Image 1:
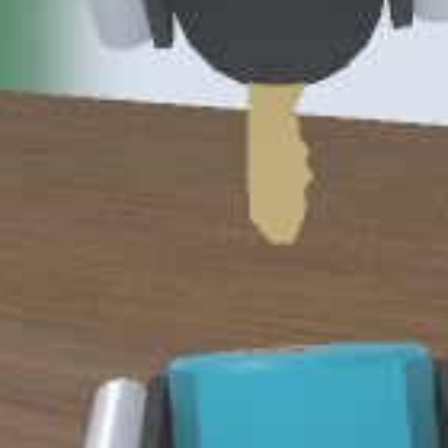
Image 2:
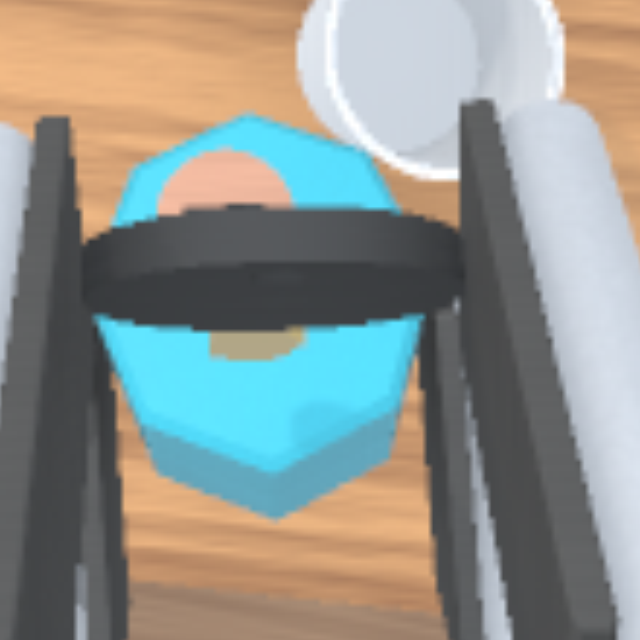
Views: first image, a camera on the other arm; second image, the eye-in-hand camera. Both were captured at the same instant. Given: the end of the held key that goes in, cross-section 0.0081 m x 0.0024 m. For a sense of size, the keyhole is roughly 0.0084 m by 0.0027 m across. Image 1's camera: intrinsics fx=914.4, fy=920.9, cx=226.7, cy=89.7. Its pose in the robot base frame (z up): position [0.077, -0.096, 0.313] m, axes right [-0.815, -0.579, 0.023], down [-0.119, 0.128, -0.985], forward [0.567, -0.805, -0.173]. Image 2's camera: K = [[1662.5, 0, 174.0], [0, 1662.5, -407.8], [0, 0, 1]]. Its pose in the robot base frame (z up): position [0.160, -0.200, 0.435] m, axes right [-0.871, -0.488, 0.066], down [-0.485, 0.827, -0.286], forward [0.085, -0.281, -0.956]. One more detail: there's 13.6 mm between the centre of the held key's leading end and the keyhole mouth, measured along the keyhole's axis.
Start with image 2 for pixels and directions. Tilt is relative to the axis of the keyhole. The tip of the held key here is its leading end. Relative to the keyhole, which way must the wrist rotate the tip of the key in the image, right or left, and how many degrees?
Right, 3 degrees
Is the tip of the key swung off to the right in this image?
No.
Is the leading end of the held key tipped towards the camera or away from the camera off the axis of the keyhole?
away
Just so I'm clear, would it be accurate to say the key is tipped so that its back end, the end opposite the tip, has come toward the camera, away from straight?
Yes
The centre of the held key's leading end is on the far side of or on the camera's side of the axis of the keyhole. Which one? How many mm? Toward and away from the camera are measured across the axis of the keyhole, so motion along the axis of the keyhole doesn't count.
camera's side, 16 mm
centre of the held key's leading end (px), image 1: [282, 242]
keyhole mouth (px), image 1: [276, 350]
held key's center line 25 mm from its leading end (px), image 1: [279, 42]
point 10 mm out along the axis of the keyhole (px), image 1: [271, 276]
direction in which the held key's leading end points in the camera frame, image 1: [0.01, 0.99, -0.11]
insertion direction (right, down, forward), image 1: [0.06, 0.97, -0.22]
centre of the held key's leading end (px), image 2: [254, 346]
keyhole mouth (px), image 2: [225, 218]
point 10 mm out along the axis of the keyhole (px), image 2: [221, 183]
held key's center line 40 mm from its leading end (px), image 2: [277, 254]
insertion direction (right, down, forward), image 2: [0.06, 0.63, 0.78]
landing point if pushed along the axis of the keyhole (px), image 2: [257, 385]
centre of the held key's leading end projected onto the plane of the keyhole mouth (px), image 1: [291, 356]
